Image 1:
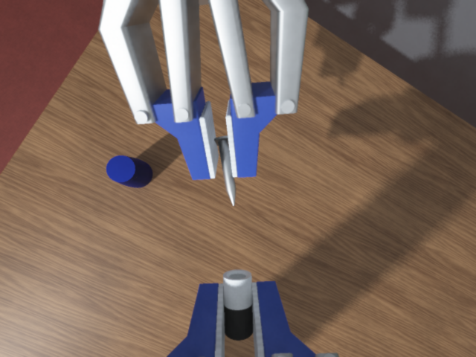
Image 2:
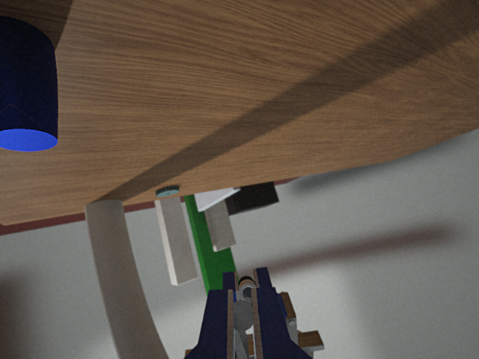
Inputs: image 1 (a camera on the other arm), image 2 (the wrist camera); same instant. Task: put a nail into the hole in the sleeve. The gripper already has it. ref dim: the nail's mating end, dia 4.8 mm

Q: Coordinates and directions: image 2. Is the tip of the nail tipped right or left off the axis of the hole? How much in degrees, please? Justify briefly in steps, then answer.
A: Tip at (249, 299)
30 mm back along its center line: (242, 314)
If it were straight, that would be at (253, 323)
The difference has a component of 11.5 px left
At about 2.51 px/mm, that's 11.5 / 2.51 = 4.6 mm
Its tail end leans asin(4.6 / 30) = 9° that way, so its tip points right
Answer: Right, 9°

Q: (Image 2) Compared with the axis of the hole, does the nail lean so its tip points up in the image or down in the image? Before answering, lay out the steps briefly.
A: Tip at (249, 299)
30 mm back along its center line: (242, 314)
If it were straight, that would be at (253, 323)
The difference has a component of 7.9 px up in the image
At about 2.75 px/mm, that's 7.9 / 2.75 = 2.9 mm
Its tail end leans asin(2.9 / 30) = 6° that way, so its tip points down in the image
Answer: Down

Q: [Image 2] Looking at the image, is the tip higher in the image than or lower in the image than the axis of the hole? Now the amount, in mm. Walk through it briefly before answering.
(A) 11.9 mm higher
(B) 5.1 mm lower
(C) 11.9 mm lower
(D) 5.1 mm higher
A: Tip at (249, 299), hole at (248, 293)
Gap along the axis ≈ 29.2 mm
Pushed straight in, it lands at (246, 285)
Its miss has a component of 8.5 px up in the image
Scale that way ≈ 1.66 px/mm
Offset = 8.5 / 1.66 = 5.1 mm
Answer: D

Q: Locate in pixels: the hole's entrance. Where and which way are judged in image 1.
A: (237, 274)

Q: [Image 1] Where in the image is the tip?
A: (233, 205)

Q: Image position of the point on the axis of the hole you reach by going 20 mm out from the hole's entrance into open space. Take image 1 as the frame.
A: (235, 227)

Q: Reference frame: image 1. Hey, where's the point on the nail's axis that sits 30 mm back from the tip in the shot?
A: (223, 143)

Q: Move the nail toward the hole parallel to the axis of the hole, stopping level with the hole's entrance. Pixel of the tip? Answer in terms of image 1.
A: (235, 270)

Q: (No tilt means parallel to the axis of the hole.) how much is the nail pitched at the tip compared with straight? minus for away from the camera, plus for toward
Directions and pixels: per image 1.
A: +7°

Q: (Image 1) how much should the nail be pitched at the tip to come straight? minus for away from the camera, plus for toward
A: -7°
